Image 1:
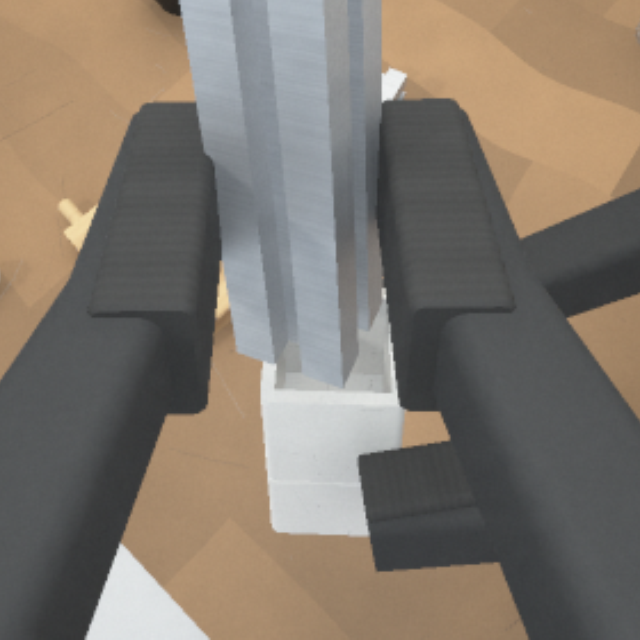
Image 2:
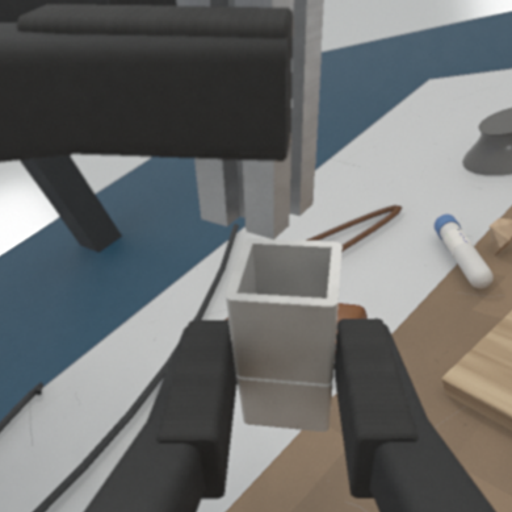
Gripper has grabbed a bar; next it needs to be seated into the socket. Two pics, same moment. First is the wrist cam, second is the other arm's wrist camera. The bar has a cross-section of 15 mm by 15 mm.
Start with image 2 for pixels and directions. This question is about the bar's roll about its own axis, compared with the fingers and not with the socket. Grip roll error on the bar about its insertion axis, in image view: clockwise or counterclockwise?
clockwise
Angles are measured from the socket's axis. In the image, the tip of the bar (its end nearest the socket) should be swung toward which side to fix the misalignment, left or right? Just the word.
right
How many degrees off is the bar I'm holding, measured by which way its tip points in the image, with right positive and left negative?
-2.1°
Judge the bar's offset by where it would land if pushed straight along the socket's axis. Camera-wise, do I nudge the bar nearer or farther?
nearer
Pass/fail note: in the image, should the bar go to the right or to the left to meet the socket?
To the right
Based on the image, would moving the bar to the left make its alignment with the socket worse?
Yes
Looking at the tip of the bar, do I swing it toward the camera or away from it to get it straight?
Away
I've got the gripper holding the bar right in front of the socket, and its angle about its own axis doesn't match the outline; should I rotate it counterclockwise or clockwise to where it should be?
Rotate it 21.4° counterclockwise.
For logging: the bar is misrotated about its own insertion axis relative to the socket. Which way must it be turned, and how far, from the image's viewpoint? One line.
counterclockwise 21.4 degrees
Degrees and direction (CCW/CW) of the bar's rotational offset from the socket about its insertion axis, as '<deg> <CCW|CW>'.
21.4 CW
